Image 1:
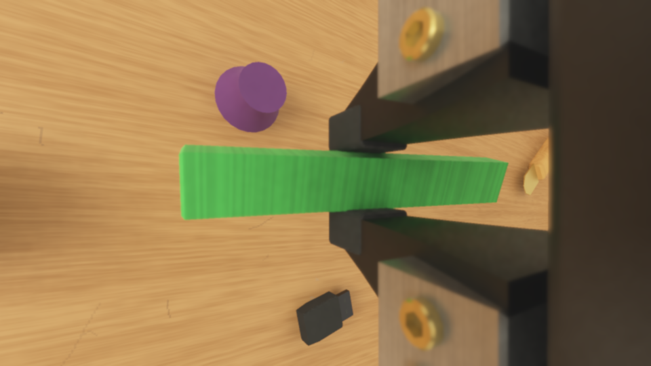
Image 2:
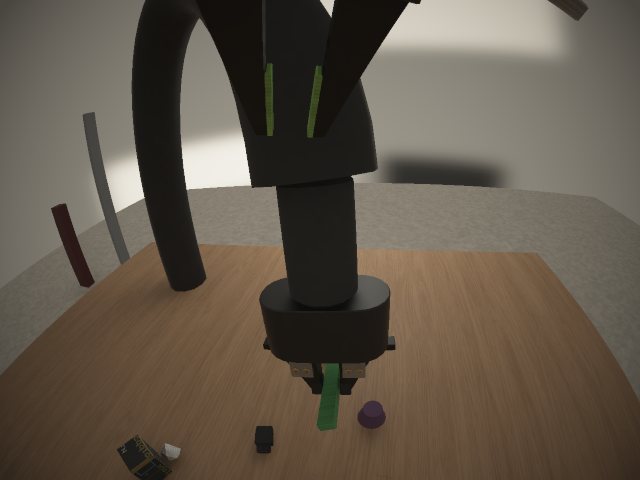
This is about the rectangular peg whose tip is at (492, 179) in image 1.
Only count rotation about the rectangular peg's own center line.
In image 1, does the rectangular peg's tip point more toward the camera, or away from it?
Away
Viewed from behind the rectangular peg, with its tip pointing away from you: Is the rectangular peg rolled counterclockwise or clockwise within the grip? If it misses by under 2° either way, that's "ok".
Clockwise
